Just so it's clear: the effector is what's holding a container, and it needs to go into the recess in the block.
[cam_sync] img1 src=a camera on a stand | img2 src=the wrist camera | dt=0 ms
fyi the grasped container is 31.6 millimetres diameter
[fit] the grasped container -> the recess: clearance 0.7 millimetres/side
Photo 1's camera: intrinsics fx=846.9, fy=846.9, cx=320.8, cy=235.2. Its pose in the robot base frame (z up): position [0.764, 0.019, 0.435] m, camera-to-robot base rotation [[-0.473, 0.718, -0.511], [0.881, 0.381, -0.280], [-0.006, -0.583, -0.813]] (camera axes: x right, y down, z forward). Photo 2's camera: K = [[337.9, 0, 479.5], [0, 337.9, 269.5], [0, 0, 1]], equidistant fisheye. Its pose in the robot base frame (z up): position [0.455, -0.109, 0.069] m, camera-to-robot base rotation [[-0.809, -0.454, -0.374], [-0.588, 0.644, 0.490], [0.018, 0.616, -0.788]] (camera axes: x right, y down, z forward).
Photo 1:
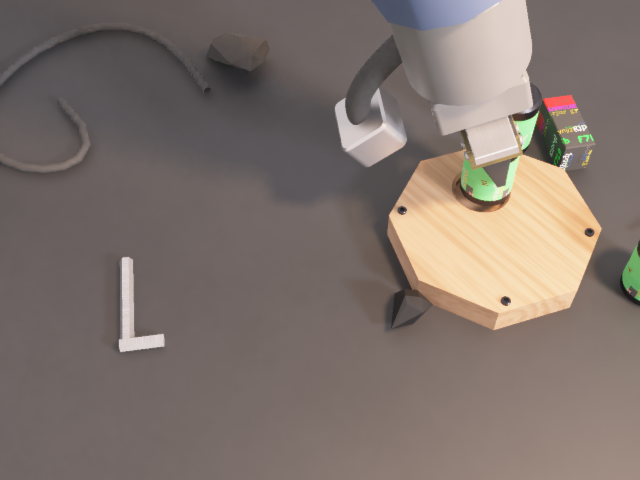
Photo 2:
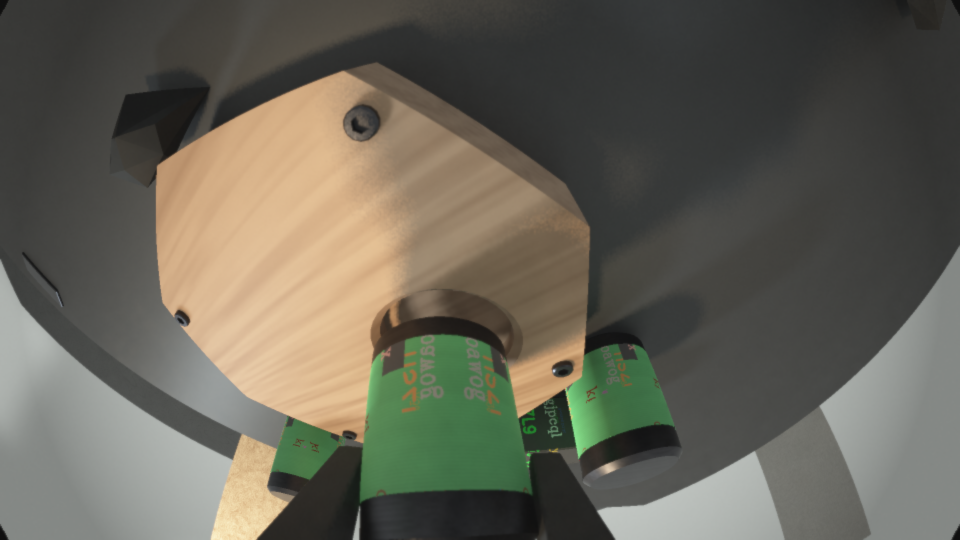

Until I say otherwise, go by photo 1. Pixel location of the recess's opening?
(481, 189)

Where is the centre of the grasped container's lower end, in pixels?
(484, 189)

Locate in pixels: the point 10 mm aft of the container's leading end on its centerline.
(487, 178)

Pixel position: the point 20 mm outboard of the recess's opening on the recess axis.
(486, 168)

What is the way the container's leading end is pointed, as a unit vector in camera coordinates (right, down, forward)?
[0.00, 0.65, 0.76]

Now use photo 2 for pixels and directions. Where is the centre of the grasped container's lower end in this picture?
(439, 354)

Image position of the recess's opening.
(446, 346)

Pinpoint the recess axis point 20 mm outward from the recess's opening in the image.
(441, 420)

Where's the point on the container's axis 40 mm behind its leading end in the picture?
(448, 524)

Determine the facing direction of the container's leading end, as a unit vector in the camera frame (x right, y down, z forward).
[-0.10, -0.63, 0.77]

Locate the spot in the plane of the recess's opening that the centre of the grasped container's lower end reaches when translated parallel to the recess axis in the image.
(439, 350)

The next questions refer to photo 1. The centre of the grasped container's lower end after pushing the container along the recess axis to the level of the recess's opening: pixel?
(484, 191)

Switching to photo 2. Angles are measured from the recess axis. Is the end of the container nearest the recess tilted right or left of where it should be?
left

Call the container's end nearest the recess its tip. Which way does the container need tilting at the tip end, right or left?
Right

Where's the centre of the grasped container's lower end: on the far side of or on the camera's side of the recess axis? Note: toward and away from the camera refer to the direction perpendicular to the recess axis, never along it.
far side

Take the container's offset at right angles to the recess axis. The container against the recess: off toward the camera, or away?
away

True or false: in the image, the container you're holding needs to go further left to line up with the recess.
False

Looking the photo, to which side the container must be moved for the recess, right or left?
Right

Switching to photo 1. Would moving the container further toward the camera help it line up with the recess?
No

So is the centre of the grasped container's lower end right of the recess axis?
yes
